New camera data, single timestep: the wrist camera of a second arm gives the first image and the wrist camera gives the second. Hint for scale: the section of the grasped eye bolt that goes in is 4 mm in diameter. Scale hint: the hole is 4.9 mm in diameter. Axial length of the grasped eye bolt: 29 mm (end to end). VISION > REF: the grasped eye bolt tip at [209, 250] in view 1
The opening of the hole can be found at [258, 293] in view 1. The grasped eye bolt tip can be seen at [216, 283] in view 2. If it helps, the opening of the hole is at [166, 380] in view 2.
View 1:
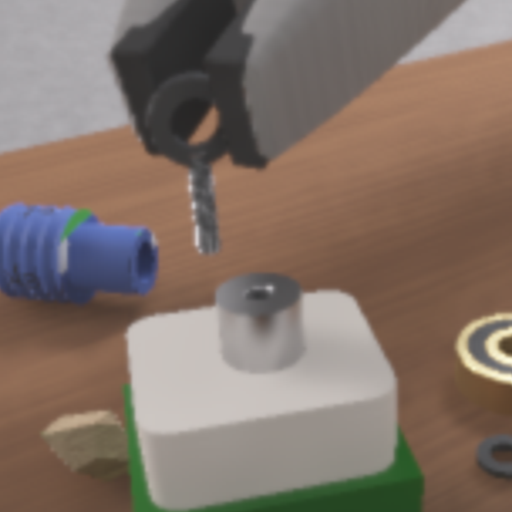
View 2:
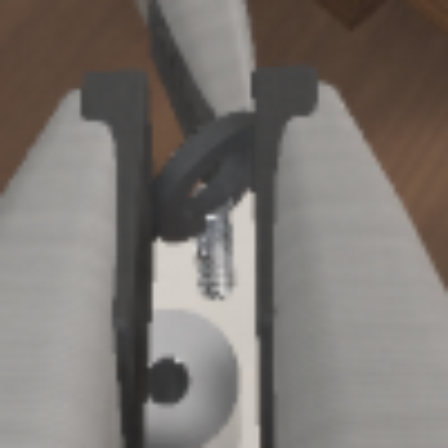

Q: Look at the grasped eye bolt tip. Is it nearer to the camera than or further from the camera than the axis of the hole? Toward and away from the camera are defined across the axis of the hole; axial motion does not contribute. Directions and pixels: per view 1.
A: Nearer

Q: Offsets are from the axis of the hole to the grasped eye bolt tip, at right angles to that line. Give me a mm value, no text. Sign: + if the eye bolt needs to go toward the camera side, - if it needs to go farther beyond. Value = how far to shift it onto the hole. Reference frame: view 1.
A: -2.1
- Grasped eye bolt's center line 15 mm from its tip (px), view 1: [199, 165]
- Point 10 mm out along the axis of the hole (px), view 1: [254, 242]
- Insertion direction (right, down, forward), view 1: [0.02, 0.83, 0.56]
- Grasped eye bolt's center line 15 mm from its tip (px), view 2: [211, 213]
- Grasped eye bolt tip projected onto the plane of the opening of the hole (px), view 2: [219, 326]
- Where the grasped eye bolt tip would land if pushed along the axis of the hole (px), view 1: [216, 303]
